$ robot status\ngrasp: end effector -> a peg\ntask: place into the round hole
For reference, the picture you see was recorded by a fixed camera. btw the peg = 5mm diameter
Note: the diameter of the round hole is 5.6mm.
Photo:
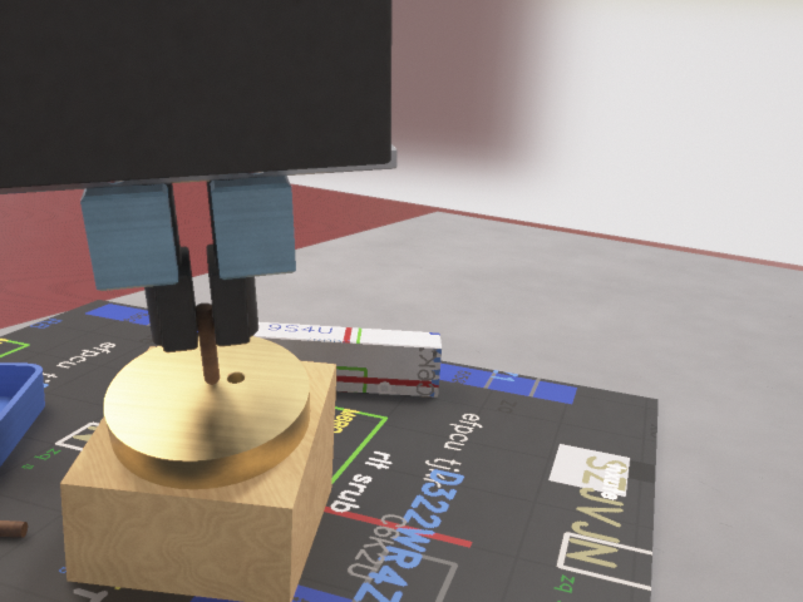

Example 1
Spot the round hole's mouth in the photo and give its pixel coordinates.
[235, 377]
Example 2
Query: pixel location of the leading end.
[212, 382]
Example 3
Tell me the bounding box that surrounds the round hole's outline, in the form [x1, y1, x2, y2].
[226, 372, 244, 383]
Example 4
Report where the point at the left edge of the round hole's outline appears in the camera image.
[226, 378]
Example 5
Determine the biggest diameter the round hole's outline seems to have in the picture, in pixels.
18 px
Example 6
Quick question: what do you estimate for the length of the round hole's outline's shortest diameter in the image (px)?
11 px
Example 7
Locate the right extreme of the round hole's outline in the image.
[244, 376]
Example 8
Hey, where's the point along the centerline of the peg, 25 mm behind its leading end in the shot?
[204, 317]
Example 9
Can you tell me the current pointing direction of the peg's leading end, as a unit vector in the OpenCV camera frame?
[-0.04, 0.84, 0.53]
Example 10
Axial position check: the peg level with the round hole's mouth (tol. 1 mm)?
Yes
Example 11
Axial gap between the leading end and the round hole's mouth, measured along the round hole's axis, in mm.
0.2 mm
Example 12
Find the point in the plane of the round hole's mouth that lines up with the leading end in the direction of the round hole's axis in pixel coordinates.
[212, 383]
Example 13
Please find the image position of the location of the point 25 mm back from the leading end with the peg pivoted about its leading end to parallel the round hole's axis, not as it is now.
[204, 317]
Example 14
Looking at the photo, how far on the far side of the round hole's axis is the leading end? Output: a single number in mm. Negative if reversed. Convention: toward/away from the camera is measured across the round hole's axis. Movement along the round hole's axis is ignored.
-1.4
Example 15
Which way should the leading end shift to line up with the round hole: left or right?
Right
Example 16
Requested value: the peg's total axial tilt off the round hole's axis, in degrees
0 degrees
